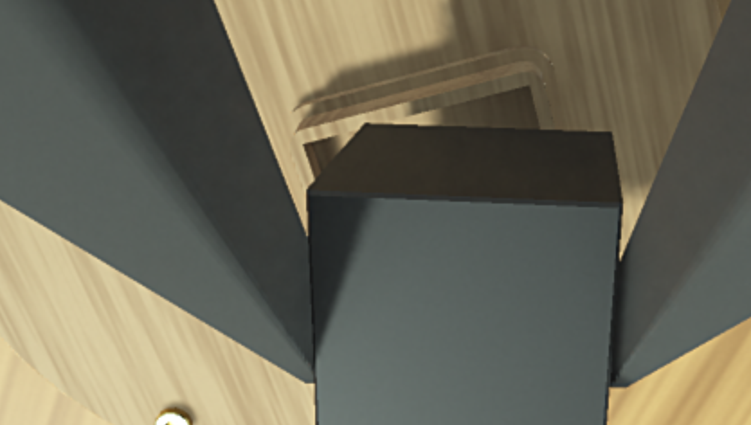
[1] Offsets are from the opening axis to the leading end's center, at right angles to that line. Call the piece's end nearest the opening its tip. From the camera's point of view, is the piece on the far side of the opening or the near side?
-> The near side
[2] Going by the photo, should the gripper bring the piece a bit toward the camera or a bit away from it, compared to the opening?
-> A bit away from the camera, 1.2 mm.
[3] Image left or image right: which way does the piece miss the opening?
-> Image right
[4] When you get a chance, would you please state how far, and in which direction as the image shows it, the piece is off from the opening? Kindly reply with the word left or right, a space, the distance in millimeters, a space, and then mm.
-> right 6.3 mm
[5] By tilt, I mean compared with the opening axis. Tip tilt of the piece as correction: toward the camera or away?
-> As correction, the tip should be tilted 4.8° toward the camera.
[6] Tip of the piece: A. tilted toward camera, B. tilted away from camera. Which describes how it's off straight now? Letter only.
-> B
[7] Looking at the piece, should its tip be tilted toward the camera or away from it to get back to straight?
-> toward
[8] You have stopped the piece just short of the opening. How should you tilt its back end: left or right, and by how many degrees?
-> Right, 5.0°
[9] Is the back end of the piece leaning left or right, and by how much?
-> Left, 5.0°
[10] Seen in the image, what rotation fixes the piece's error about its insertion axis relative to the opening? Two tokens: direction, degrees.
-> anticlockwise 15.7
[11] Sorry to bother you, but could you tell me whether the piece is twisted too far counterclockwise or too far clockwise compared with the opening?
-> Clockwise
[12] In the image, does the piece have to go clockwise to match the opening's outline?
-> No.
